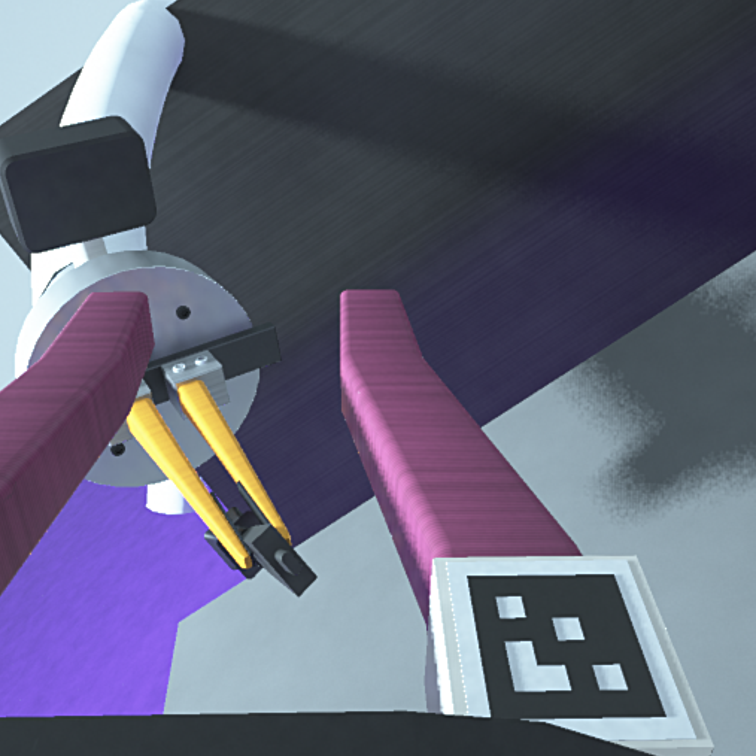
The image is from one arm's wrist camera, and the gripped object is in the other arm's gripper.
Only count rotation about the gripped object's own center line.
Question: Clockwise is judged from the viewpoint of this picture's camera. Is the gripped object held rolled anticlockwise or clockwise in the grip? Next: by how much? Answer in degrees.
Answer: Anticlockwise, 21 degrees

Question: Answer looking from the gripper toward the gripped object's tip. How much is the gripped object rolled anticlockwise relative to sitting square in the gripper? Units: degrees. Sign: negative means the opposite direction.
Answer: -21

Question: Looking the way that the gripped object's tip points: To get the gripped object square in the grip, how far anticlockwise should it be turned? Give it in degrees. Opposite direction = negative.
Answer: +21

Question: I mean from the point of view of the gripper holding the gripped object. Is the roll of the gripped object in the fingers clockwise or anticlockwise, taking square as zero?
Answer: Clockwise
